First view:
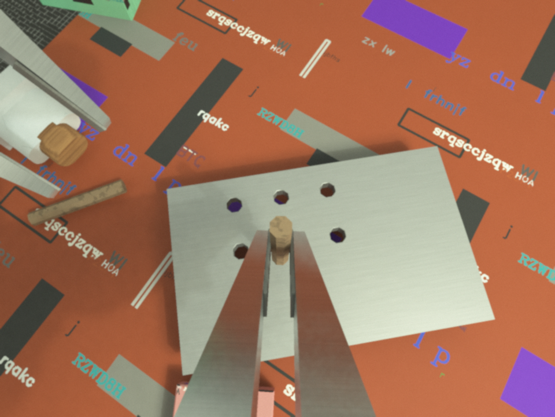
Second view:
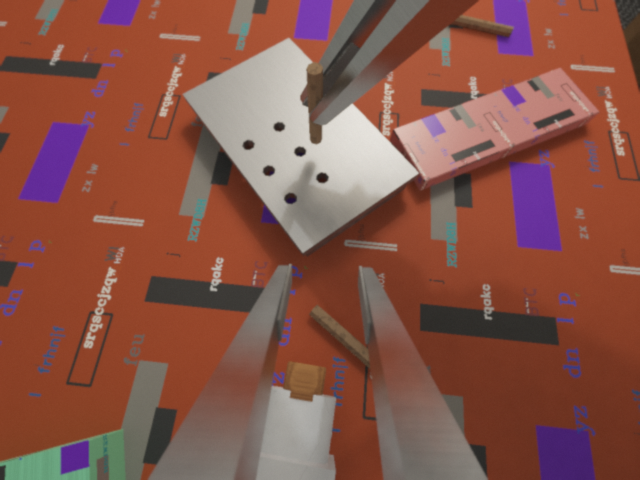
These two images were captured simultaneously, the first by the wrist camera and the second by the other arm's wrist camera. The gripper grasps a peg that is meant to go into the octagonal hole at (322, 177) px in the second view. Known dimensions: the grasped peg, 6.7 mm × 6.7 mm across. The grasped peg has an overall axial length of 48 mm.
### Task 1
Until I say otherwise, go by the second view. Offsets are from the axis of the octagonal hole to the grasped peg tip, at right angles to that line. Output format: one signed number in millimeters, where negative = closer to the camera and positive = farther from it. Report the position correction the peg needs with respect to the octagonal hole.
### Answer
-17.9
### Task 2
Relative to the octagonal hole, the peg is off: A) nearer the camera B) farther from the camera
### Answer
B
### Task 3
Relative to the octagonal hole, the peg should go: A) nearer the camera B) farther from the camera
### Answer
A
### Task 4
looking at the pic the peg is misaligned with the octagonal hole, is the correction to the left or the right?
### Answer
to the right
